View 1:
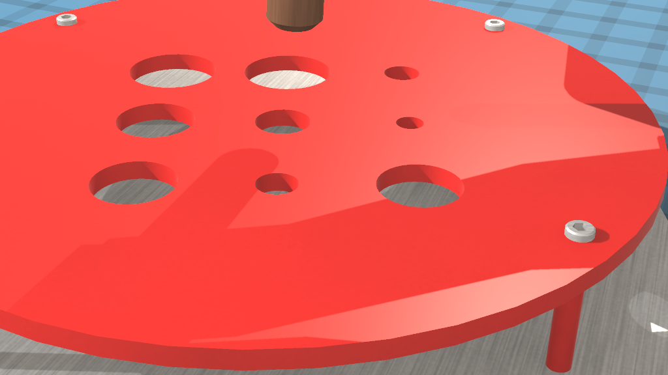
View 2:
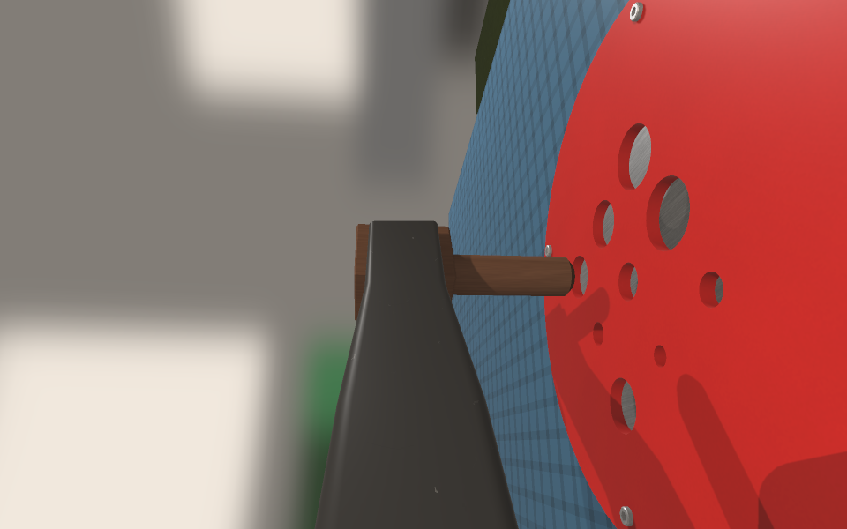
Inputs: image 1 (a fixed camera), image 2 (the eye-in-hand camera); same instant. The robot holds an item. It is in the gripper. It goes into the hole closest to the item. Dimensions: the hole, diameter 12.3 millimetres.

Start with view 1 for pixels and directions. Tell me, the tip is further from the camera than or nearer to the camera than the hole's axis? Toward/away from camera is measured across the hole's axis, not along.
Further
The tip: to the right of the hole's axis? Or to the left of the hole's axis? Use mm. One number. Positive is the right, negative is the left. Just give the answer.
3
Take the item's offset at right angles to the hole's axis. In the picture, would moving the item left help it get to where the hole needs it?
Yes
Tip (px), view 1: (294, 25)
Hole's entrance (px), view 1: (282, 121)
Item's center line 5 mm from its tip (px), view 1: (295, 2)
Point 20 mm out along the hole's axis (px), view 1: (281, 35)
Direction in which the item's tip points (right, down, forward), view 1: [-0.05, 0.88, 0.48]
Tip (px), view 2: (569, 276)
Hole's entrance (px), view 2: (627, 281)
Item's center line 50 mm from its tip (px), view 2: (405, 273)
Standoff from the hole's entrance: 21 mm
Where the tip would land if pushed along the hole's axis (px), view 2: (635, 279)
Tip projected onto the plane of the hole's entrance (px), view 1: (294, 113)
